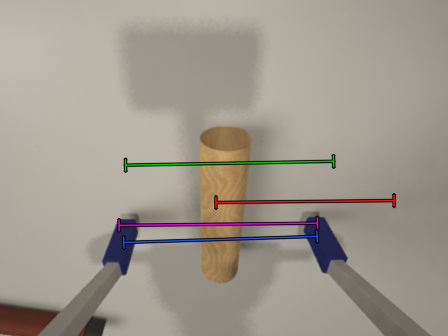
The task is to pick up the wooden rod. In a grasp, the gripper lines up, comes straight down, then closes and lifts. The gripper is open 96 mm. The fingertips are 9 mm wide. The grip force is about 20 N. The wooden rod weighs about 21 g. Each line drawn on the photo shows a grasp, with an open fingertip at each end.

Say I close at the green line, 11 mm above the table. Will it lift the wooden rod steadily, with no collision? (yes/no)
yes
